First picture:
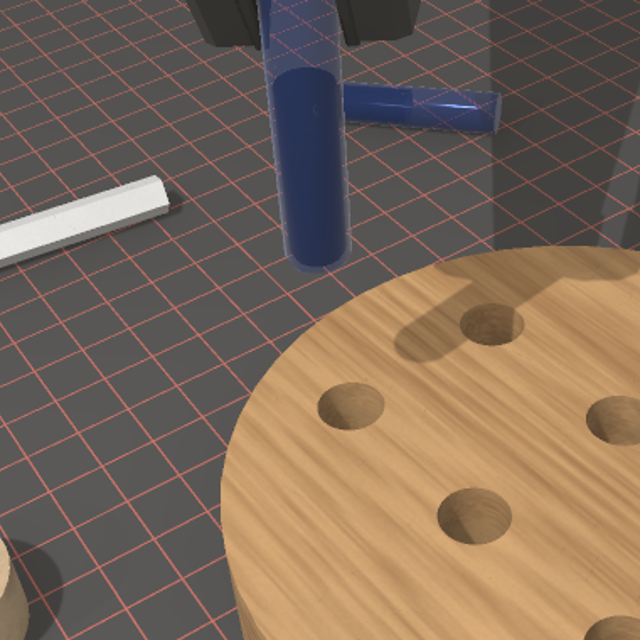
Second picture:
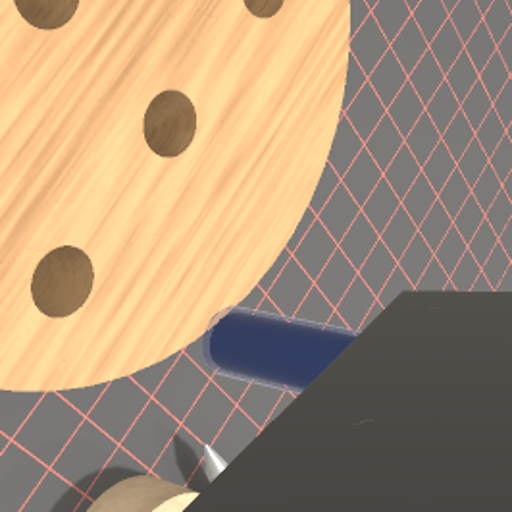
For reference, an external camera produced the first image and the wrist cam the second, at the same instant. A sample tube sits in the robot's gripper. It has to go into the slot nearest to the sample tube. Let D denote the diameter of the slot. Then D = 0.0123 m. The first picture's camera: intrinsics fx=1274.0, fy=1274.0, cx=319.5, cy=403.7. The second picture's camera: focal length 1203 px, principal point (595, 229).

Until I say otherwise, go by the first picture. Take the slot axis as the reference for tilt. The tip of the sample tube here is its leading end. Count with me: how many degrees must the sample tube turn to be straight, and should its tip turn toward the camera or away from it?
3 degrees, toward the camera.
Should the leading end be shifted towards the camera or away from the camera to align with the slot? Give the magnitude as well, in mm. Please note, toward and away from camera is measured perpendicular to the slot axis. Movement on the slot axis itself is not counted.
0.6 mm away
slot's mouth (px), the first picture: (350, 405)
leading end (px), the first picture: (318, 253)
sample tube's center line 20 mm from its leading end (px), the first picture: (310, 152)
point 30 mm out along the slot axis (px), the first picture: (339, 277)
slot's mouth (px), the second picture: (63, 281)
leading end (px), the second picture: (224, 339)
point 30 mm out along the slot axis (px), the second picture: (191, 316)
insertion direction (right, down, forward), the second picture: [-0.88, -0.16, 0.46]
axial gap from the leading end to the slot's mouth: 35.8 mm
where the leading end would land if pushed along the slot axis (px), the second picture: (70, 296)
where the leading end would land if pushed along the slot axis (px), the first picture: (334, 409)
